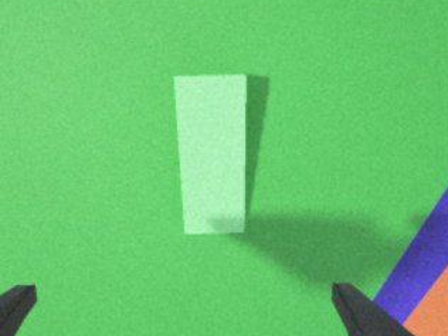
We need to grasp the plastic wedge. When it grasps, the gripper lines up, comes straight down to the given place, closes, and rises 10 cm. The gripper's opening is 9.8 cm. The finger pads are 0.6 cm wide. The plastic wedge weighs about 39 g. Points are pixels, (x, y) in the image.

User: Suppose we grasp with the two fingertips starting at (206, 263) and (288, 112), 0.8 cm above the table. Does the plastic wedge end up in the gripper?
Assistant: No
